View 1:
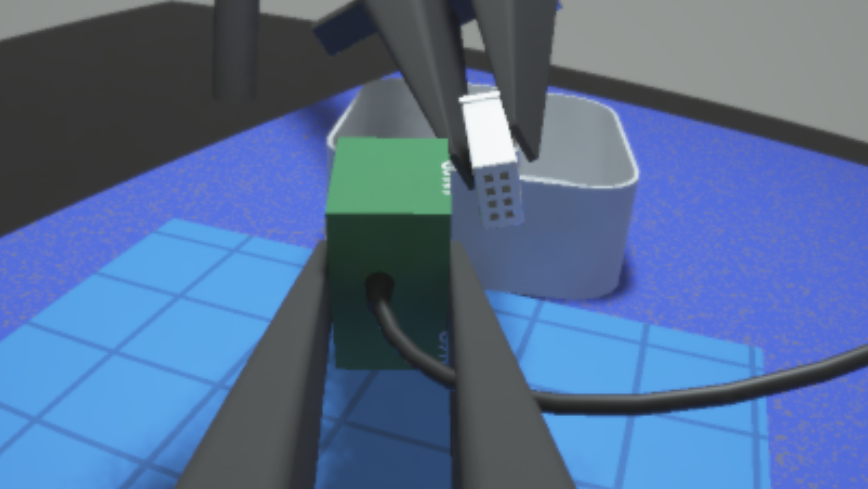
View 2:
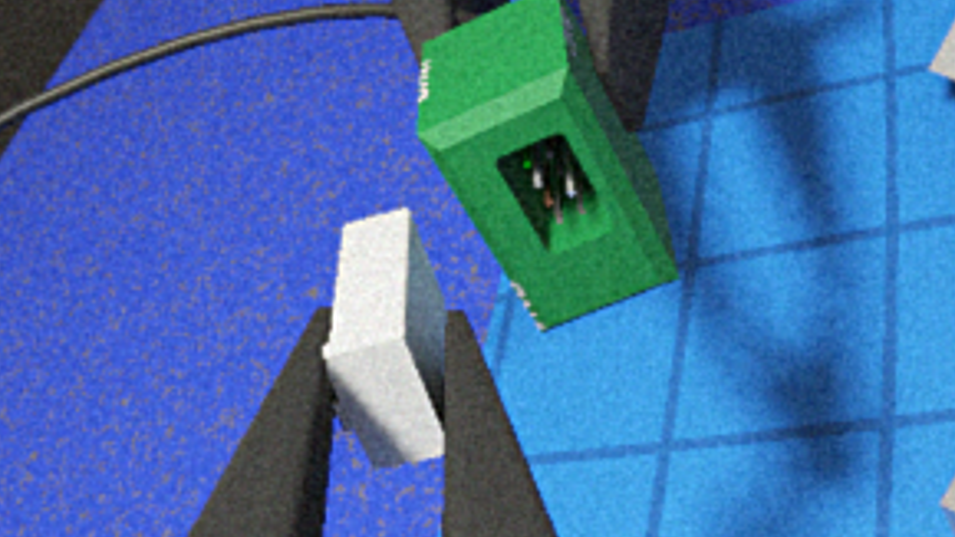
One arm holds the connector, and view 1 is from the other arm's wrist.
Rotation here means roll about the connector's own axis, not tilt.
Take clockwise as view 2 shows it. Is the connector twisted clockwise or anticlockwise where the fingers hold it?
anticlockwise
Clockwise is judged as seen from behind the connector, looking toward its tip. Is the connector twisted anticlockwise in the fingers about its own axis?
yes
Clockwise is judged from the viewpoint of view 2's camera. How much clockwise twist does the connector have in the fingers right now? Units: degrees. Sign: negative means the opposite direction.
-19
